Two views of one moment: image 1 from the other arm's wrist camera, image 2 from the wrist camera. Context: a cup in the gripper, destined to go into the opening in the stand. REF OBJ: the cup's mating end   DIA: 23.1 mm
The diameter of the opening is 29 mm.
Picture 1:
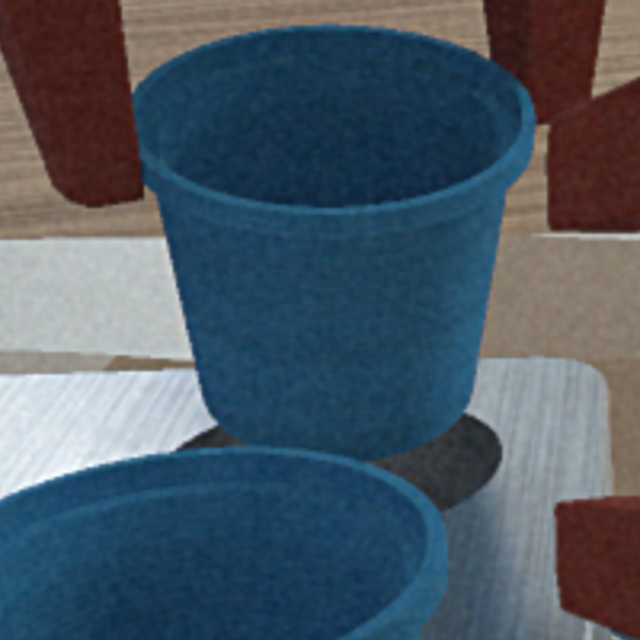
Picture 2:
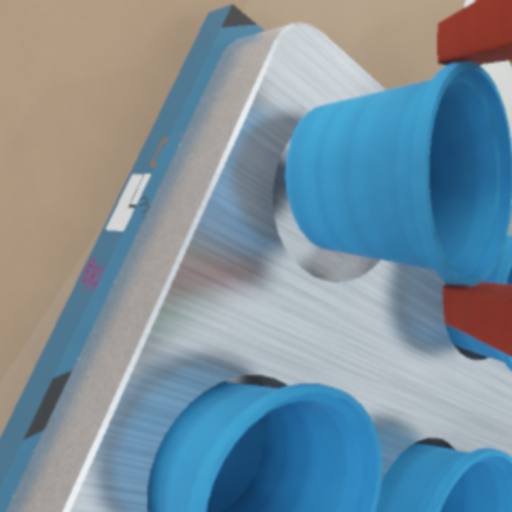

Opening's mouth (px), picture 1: [328, 463]
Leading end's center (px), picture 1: [338, 381]
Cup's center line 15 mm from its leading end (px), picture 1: [333, 226]
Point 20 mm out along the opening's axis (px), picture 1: [301, 229]
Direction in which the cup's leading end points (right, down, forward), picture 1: [-0.03, 0.77, 0.64]
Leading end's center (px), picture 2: [332, 178]
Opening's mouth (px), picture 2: [343, 198]
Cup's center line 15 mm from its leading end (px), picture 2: [414, 176]
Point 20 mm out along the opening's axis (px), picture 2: [430, 199]
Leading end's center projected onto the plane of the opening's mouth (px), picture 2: [314, 178]
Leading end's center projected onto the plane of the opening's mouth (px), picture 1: [343, 429]

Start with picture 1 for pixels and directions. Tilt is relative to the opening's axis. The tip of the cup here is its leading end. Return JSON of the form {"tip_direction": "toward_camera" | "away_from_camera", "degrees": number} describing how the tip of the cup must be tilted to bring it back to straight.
{"tip_direction": "toward_camera", "degrees": 14}

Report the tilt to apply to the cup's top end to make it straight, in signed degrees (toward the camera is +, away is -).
-14°

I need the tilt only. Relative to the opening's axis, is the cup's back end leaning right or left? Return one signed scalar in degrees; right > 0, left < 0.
4

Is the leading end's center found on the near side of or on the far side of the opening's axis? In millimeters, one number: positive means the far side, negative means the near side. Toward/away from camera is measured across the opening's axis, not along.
6.8

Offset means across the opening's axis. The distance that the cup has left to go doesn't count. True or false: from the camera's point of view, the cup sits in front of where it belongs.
False
